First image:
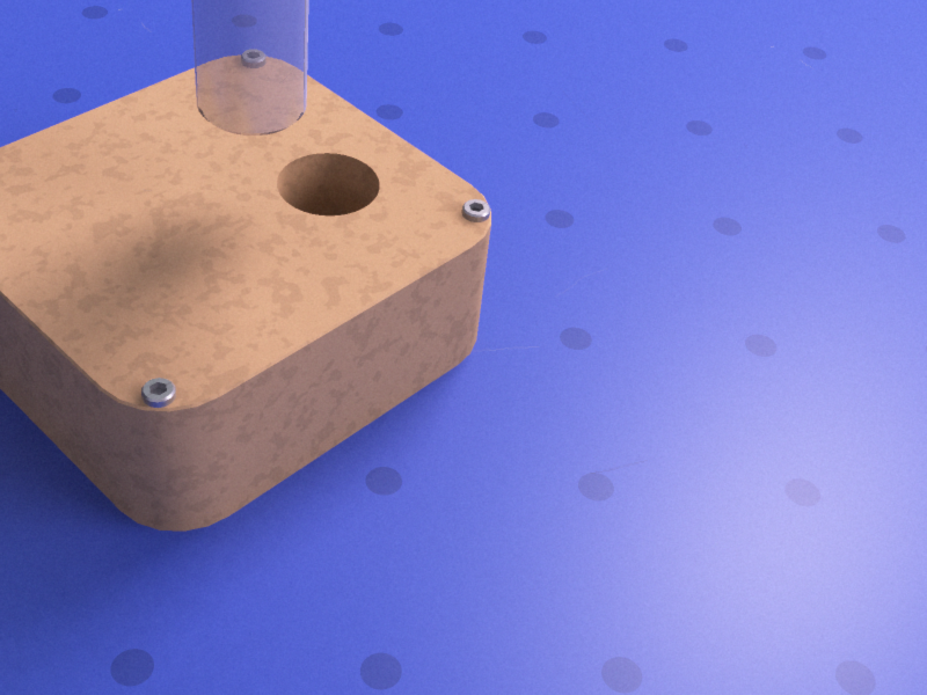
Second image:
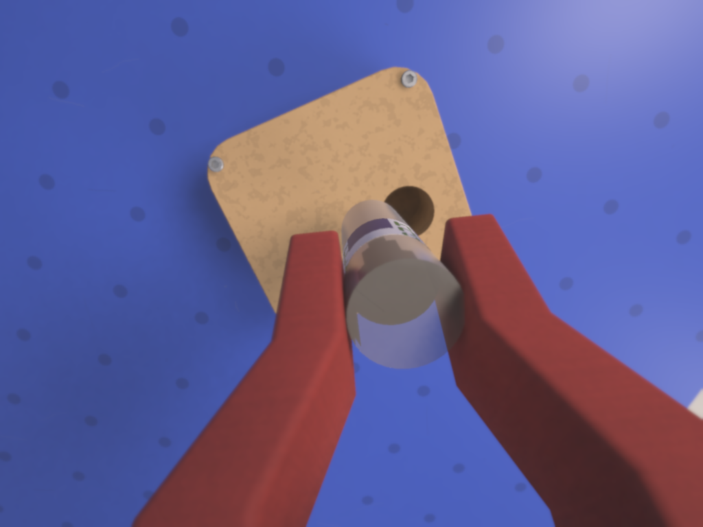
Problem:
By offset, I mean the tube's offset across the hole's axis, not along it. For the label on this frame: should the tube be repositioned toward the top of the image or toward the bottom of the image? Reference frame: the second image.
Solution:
Top
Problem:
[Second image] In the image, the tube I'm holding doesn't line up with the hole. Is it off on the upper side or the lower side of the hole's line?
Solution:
lower
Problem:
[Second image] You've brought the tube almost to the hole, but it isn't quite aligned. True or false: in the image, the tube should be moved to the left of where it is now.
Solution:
False
